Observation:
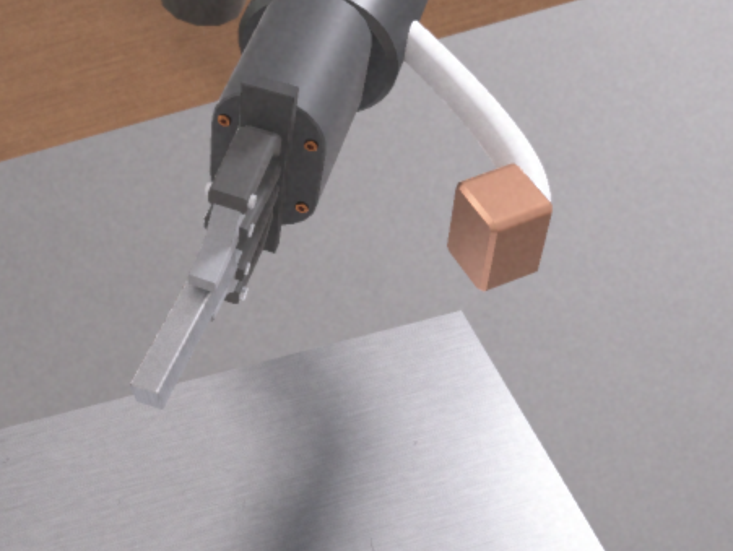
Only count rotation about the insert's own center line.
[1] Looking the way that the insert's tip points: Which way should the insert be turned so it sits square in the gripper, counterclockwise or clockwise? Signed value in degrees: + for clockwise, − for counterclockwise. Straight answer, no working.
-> -11

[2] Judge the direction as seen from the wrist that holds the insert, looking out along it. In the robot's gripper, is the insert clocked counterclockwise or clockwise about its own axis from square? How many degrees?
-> clockwise, 11°

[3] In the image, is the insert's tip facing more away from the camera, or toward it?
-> toward
